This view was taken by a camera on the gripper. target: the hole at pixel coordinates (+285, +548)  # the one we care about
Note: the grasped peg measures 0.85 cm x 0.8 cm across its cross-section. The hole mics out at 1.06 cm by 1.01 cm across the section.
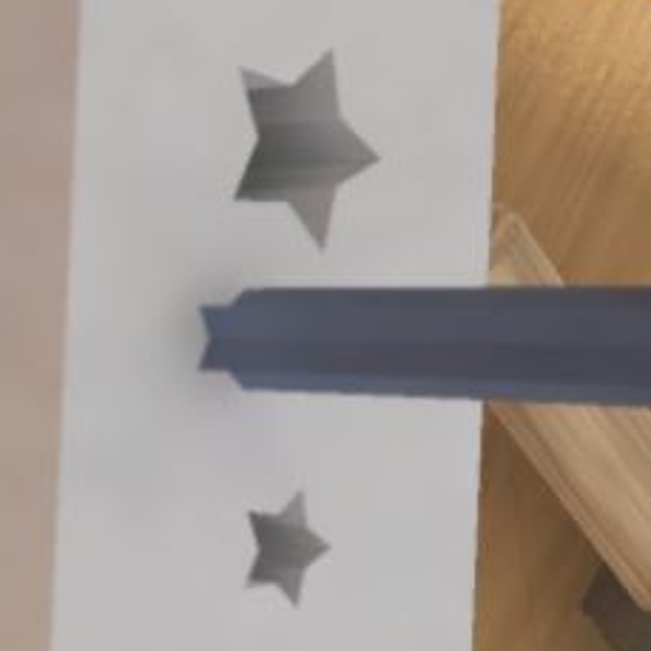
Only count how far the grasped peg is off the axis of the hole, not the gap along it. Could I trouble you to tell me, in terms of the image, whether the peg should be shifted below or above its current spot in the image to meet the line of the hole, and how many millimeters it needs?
Below, 17.2 mm
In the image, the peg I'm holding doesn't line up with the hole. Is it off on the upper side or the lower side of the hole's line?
upper
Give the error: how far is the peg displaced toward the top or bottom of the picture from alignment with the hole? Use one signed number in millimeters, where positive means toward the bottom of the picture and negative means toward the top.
-17.2 mm
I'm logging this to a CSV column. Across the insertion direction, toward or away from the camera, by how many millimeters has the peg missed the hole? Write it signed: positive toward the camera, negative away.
8.4
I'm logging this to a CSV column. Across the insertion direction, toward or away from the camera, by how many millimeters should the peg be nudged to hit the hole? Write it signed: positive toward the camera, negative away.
-8.4
